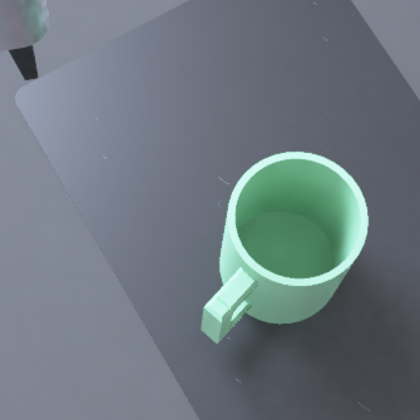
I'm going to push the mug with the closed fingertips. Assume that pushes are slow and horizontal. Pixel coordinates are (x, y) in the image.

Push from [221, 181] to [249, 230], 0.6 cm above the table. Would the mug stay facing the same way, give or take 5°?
Yes

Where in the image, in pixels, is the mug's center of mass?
[279, 254]

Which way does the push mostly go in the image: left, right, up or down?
down
